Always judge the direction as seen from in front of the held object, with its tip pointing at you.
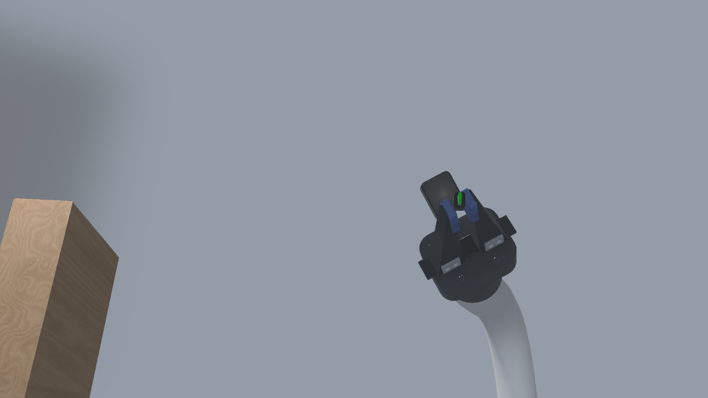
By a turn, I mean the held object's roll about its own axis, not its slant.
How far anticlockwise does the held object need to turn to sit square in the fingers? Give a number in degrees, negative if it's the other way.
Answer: +30
